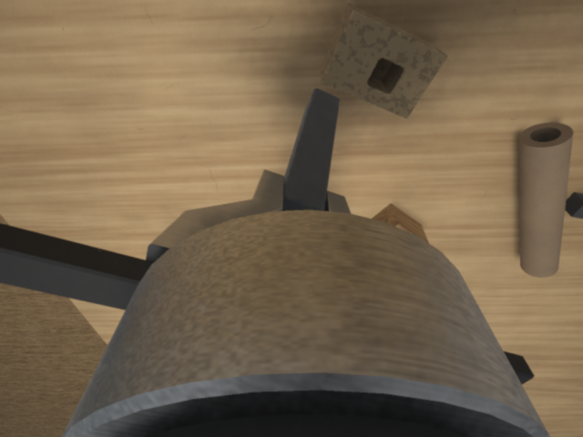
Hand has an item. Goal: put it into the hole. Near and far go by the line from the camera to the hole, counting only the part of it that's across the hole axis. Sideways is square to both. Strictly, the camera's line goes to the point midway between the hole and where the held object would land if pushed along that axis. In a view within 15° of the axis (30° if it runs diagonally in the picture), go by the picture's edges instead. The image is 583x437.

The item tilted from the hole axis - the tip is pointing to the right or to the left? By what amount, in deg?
Right, 8°
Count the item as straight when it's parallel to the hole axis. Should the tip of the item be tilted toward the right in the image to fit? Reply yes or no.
no
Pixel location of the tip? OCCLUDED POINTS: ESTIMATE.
x=322, y=105
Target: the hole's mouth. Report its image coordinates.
x=385, y=76
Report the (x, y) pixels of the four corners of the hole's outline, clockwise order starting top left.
x=380, y=57, x=405, y=68, x=390, y=95, x=365, y=84
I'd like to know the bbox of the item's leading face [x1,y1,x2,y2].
[305, 88, 339, 121]
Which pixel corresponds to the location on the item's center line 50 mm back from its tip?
x=309, y=161
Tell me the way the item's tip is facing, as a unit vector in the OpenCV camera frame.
[0.16, -0.68, 0.72]
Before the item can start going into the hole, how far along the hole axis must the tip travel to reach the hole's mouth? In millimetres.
11.0 mm
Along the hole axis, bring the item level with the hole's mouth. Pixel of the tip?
x=321, y=97
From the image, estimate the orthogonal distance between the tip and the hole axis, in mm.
33.0 mm
